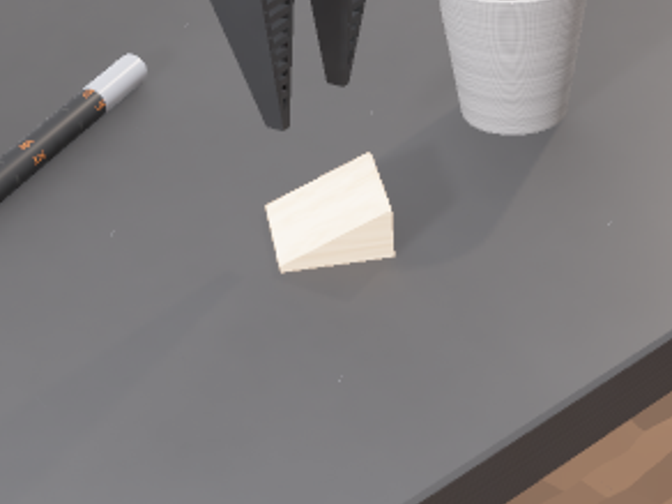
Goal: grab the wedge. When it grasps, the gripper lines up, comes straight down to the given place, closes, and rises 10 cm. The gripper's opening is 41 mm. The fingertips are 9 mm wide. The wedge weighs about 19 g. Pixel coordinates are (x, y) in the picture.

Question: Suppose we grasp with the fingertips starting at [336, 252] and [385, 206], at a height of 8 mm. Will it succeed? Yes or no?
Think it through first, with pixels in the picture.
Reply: Way in: a finger hits the wedge at [378, 174].
Answer: No
